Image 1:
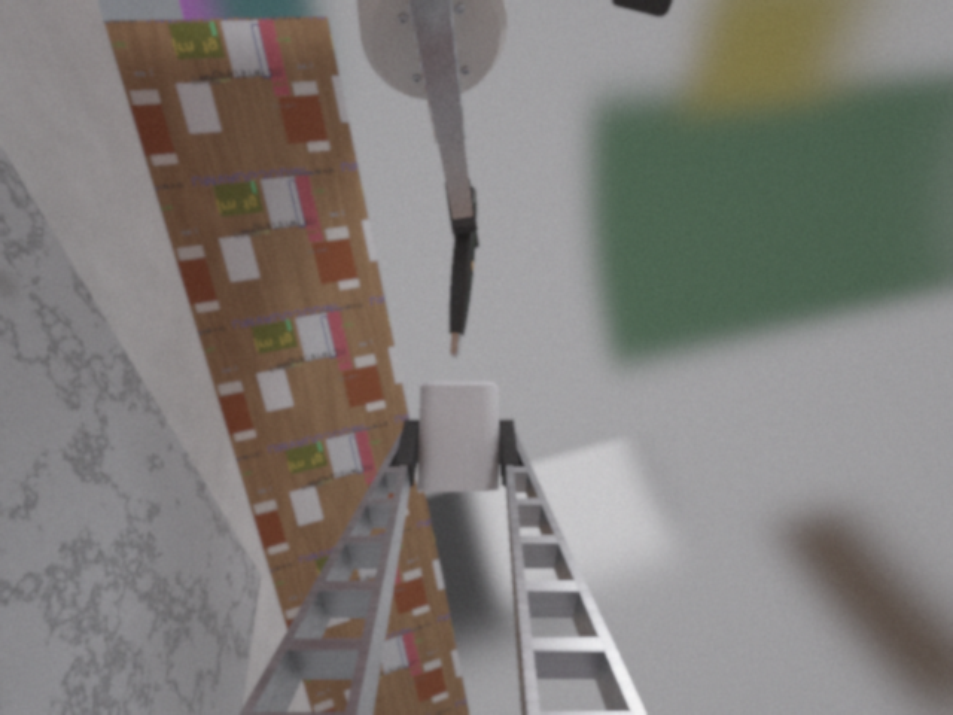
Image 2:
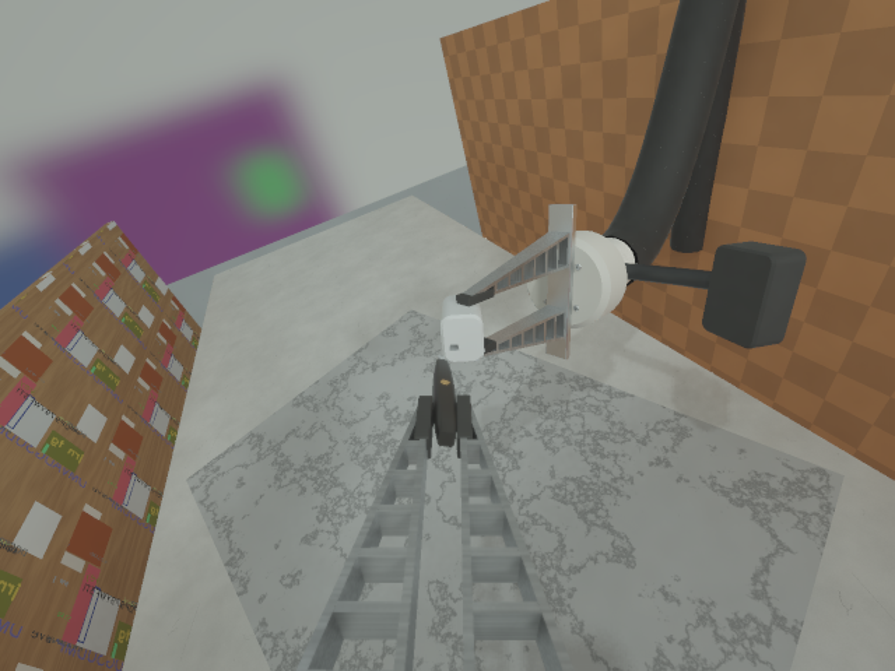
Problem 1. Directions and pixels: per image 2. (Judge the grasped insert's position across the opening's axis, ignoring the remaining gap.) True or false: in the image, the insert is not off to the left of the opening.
False

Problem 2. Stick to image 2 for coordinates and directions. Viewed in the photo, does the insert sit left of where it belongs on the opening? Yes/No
Yes

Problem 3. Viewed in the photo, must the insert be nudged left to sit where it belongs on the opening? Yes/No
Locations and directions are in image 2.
No

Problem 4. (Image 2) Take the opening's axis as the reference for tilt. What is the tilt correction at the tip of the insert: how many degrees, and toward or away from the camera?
5° toward the camera

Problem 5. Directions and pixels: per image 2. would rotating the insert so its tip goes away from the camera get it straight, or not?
no

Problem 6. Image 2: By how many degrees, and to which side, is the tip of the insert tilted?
3° to the left

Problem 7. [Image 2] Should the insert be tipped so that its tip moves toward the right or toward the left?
Its tip should move toward the right.
